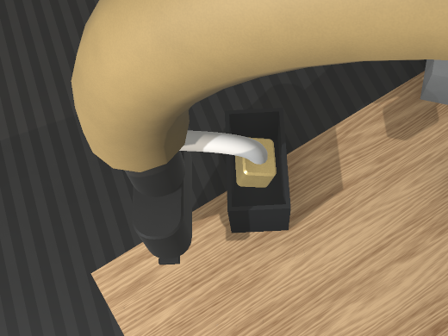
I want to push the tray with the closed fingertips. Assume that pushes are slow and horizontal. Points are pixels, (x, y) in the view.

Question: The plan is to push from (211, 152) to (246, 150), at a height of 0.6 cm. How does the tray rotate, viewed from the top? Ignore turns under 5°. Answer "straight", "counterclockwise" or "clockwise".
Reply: clockwise

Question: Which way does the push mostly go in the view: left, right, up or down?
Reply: right
